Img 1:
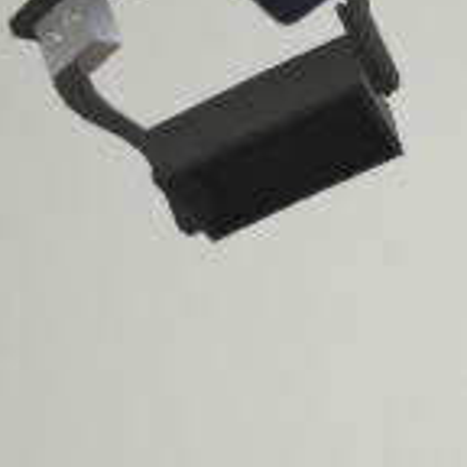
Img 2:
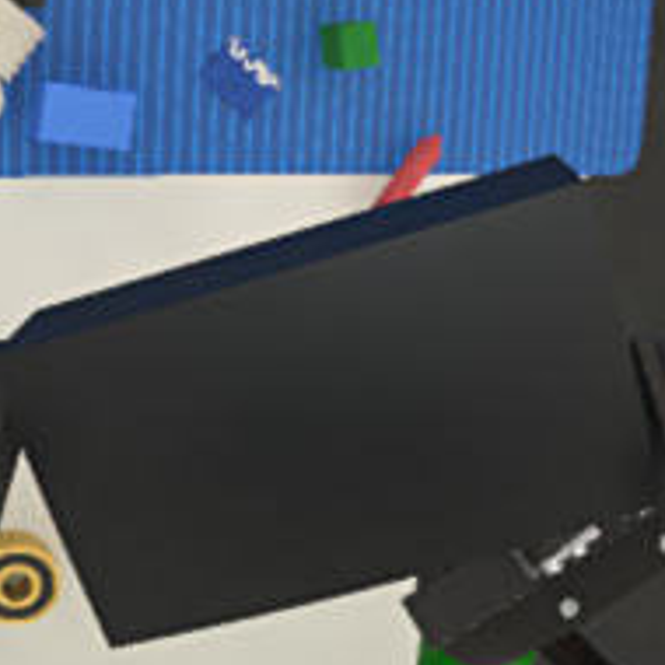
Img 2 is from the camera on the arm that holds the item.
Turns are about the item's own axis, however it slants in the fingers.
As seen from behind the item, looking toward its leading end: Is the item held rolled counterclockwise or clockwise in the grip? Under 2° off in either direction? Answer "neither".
Counterclockwise
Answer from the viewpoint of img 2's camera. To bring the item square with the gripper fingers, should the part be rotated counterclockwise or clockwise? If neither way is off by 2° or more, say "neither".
Clockwise
